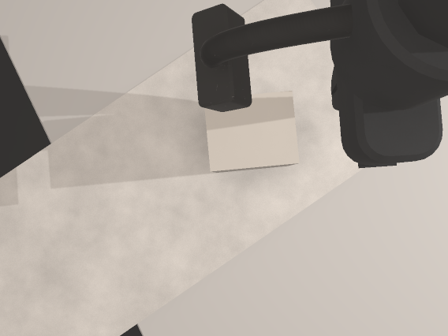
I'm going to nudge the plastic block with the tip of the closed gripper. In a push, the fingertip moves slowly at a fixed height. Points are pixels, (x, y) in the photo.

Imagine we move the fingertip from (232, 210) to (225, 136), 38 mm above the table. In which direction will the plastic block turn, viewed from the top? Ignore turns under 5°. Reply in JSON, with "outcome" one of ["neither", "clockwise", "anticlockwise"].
{"outcome": "clockwise"}
